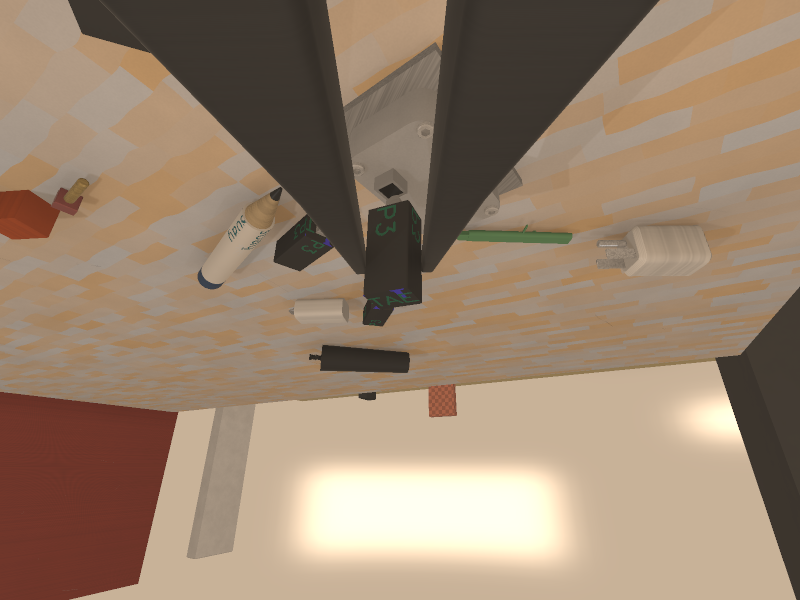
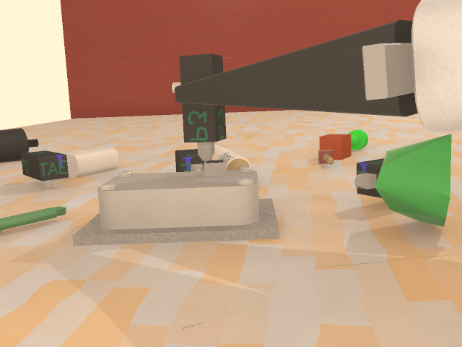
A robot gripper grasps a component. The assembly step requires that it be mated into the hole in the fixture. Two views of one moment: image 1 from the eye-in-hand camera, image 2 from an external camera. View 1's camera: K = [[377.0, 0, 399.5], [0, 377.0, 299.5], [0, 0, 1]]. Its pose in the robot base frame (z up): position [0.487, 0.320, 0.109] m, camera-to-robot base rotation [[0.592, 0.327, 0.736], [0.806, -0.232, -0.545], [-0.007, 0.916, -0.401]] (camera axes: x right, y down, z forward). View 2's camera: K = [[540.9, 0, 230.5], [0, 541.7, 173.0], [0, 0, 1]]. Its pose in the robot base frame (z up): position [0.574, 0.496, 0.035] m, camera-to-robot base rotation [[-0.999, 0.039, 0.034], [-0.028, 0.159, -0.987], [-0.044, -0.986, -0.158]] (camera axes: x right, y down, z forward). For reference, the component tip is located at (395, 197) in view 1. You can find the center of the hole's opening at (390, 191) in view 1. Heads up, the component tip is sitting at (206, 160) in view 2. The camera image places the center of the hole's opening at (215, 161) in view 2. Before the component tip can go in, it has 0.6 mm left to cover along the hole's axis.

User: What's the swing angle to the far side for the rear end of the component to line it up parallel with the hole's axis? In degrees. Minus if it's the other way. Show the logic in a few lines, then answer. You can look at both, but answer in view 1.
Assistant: Tip at (395, 197)
30 mm back along its center line: (394, 256)
If it were straight, that would be at (395, 256)
The difference has a component of 0.4 px to the far side
At about 1.23 px/mm, that's 0.4 / 1.23 = 0.3 mm
Its rear end leans asin(0.3 / 30) = 1° that way, so its tip points to the near side
Answer: -1
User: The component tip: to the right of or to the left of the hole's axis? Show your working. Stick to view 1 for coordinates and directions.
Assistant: Tip at (395, 197), hole at (390, 191)
Gap along the axis ≈ 0.6 mm
Pushed straight in, it lands at (395, 196)
Its miss has a component of 5.2 px right
Scale that way ≈ 2.27 px/mm
Offset = 5.2 / 2.27 = 2.3 mm
Answer: Right
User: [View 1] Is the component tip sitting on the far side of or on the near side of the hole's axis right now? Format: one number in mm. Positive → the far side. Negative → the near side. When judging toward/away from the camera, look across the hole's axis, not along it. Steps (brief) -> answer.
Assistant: View 1: tip at (395, 197), hole at (390, 191)
View 2: tip at (206, 160), hole at (215, 161)
Let g be the gap along the axis, d the offset away from view 1's camera, and s the offset to the right in view 1
s ≈ 2.3 mm
In view 1 it looks 2.6 mm out along the axis: 0.77 g + 0.64 d - 0.01 s = 2.6
In view 2 it looks -4.0 mm across the axis (right is positive): -0.75 d - 0.66 s = -4.0
Solving: g = 0.7 mm, d = 3.3 mm
Answer: 3.3
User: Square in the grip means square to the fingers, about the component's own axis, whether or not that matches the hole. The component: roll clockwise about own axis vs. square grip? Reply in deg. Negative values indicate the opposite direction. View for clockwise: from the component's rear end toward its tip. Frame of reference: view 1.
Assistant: -23
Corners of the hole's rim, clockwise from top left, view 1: (378, 190), (392, 183), (402, 192), (389, 199)
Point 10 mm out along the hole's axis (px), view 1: (390, 210)
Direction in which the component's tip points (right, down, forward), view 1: [0.02, -0.92, 0.39]
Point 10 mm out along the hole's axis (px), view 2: (214, 140)
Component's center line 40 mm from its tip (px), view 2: (202, 76)
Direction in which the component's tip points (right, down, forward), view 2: [0.04, 0.99, 0.14]
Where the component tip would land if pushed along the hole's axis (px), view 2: (206, 161)
